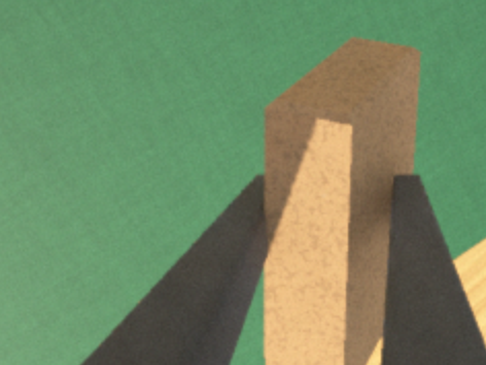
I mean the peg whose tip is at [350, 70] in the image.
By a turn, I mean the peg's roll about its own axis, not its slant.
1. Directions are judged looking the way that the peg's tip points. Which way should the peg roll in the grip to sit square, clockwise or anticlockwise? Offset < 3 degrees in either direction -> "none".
Clockwise
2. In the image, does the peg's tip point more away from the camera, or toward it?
Toward
